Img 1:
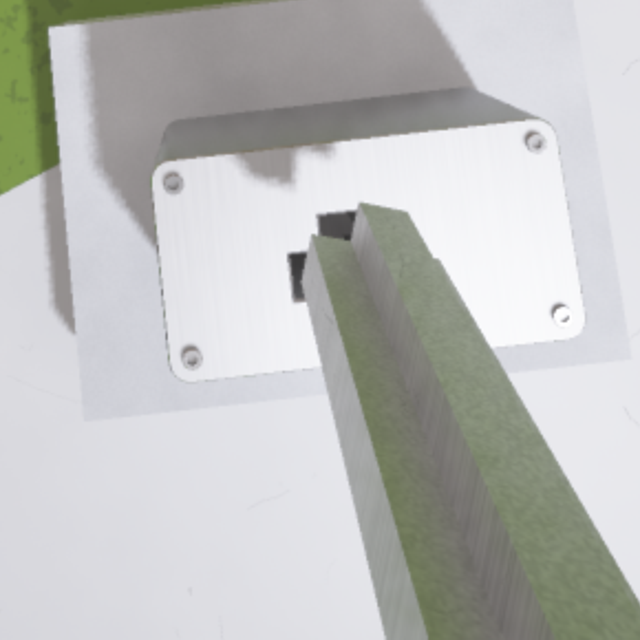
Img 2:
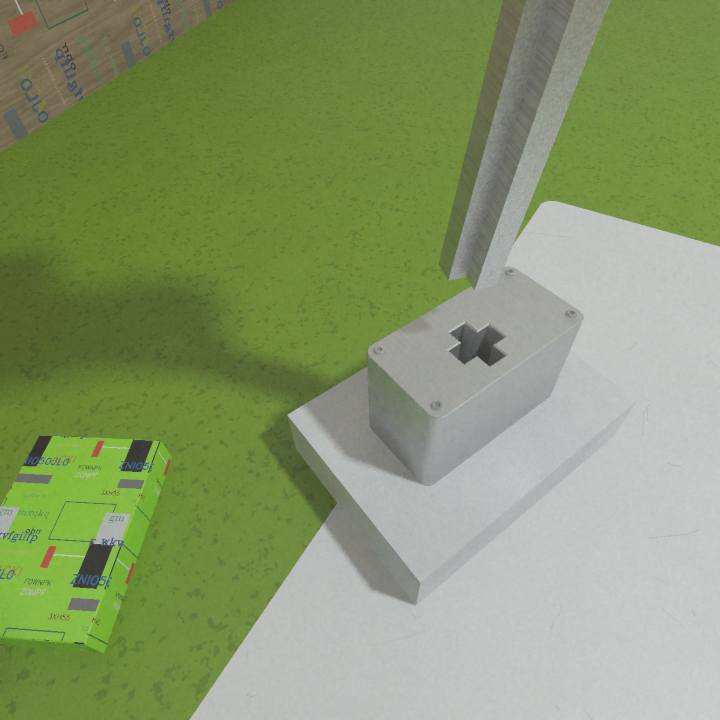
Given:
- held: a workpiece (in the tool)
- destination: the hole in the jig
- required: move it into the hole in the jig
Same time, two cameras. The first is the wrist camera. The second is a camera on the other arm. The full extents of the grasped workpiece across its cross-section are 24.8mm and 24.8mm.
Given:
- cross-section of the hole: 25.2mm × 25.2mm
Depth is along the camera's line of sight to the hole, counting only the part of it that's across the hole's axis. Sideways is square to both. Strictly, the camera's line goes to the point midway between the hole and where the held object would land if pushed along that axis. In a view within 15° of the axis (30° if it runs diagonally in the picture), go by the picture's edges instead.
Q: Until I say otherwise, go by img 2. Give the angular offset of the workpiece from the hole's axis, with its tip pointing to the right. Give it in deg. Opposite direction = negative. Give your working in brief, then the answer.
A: Tip at (470, 266)
50 mm back along its center line: (506, 157)
If it were straight, that would be at (491, 147)
The difference has a component of 16.7 px to the right
At about 3.15 px/mm, that's 16.7 / 3.15 = 5.3 mm
Its rear end leans asin(5.3 / 50) = 6° that way, so its tip points to the left
Answer: -6

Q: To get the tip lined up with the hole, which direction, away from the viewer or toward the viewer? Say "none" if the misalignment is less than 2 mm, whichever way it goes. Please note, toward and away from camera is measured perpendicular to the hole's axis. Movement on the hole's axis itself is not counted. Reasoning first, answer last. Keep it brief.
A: Img 2: tip at (470, 266), hole at (477, 343)
Img 1: tip at (369, 269), hole at (347, 271)
Let g be the gap along the axis, d the offset away from img 2's camera, and s the offset to the right in img 2
s ≈ -8.4 mm
In img 2 it looks 29.6 mm out along the axis: 0.68 g + 0.73 d + 0.02 s = 29.6
In img 1 it looks 4.1 mm across the axis (right is positive): 0.94 d + 0.34 s = 4.1
Solving: g = 35.8 mm, d = 7.4 mm
Answer: Toward

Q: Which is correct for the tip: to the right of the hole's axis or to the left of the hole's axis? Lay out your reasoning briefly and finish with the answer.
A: Tip at (470, 266), hole at (477, 343)
Gap along the axis ≈ 36.0 mm
Pushed straight in, it lands at (460, 328)
Its miss has a component of 19.0 px to the left
Scale that way ≈ 2.26 px/mm
Offset = 19.0 / 2.26 = 8.4 mm
Answer: Left

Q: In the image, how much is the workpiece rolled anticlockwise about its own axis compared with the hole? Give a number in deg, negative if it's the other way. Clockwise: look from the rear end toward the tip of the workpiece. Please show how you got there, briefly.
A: Across its tip, its midline runs from (444, 273) to (496, 260)
Matched to the hole, that would run from (449, 279) to (491, 255)
So it's rolled about 18° clockwise
Answer: -18

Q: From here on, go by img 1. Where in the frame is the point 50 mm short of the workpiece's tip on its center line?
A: (435, 432)

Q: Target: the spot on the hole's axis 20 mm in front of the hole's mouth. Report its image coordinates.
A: (361, 301)

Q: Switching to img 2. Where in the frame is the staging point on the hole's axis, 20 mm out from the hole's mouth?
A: (483, 311)

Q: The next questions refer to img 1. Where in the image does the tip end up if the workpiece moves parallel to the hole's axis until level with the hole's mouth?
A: (343, 220)
